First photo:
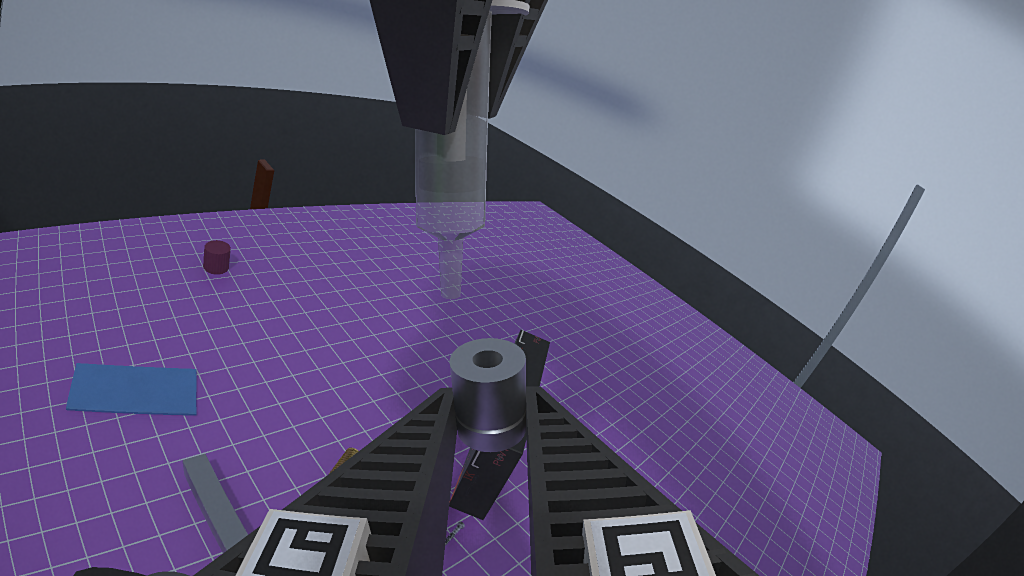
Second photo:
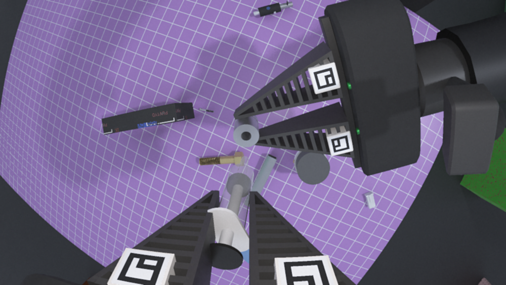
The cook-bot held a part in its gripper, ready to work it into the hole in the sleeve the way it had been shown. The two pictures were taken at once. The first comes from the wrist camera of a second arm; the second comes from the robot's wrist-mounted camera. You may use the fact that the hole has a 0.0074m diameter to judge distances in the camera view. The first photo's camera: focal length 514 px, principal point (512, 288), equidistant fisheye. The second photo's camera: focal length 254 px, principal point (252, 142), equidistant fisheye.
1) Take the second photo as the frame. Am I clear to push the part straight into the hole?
No. Tilt the part's tail end 6° to the right, pivoting on its tip. Shift the part 8.8 mm nearer to the camera. Then slide it straight in.
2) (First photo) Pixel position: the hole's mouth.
(487, 358)
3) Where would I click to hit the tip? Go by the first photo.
(450, 295)
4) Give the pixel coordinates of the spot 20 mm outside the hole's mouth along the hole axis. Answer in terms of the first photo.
(483, 285)
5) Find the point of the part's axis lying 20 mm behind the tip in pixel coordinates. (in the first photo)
(450, 211)
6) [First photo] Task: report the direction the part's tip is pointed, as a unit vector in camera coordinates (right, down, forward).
[-0.04, 0.93, 0.37]
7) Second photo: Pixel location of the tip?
(245, 158)
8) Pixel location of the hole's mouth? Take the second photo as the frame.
(246, 136)
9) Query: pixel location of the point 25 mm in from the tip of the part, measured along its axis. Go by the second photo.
(239, 181)
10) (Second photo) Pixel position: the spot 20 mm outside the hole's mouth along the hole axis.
(245, 151)
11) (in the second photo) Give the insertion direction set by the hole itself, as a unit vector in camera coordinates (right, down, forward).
[-0.01, -0.50, 0.86]
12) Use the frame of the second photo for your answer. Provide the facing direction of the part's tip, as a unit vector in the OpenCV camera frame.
[0.10, -0.48, 0.87]
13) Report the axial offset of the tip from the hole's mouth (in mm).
15.8
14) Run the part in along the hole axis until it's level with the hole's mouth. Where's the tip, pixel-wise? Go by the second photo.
(245, 146)
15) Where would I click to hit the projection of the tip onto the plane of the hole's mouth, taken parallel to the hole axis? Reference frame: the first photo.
(455, 351)
